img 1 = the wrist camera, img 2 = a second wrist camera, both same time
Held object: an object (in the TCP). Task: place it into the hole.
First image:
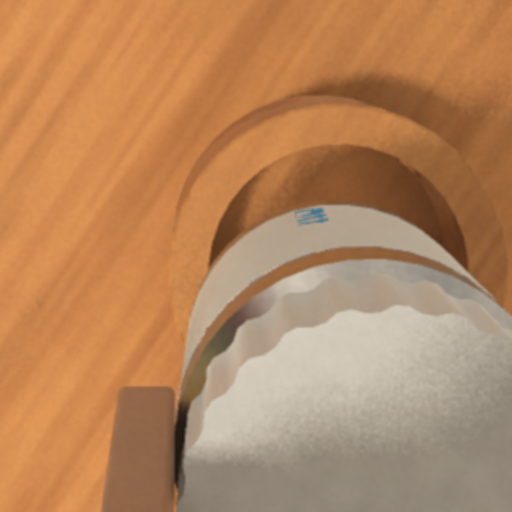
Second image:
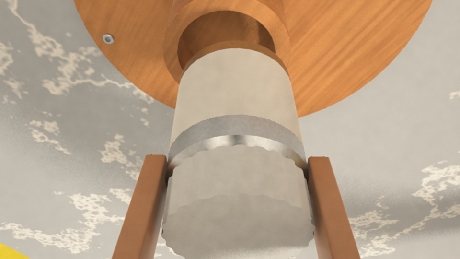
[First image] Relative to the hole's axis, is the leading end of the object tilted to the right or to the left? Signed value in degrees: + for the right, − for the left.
1

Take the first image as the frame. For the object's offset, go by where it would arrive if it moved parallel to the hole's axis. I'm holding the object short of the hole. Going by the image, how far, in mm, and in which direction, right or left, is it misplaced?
3.4 mm, left

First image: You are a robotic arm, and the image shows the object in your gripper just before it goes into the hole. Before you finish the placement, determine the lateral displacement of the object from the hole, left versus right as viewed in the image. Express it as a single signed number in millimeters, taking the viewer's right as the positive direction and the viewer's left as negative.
-3.4 mm

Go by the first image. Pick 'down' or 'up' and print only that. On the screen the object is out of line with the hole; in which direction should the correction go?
up

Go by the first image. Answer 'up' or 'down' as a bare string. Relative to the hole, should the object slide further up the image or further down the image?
up
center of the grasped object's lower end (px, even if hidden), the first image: (331, 341)
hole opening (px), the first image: (338, 274)
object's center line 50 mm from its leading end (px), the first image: (388, 507)
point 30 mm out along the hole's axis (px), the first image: (370, 326)
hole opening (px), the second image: (226, 56)
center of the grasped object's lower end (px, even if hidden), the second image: (234, 84)
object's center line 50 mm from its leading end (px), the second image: (237, 224)
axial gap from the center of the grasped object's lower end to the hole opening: 21.7 mm
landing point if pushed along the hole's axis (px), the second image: (235, 47)
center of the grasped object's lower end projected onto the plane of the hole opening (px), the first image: (313, 301)
